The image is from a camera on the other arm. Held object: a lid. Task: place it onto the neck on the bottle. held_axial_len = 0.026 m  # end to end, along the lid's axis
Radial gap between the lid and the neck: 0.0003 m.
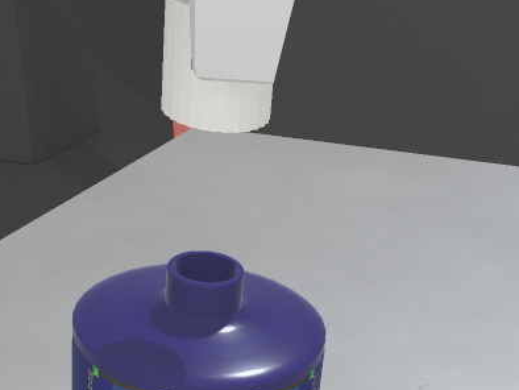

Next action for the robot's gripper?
It's lined up and straight, so push it straight on.
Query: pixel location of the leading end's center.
[216, 112]
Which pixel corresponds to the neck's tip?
[206, 267]
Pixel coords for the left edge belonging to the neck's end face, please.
[166, 264]
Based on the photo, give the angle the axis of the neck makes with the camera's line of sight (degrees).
63 degrees
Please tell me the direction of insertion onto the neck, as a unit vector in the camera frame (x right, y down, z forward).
[-0.18, 0.83, 0.52]
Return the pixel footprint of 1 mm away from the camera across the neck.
1.9
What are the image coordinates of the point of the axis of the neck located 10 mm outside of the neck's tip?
[208, 230]
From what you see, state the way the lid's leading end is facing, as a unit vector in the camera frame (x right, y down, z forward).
[-0.17, 0.84, 0.52]
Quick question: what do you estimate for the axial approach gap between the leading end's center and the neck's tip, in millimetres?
40 mm
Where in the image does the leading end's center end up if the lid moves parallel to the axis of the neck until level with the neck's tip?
[205, 267]
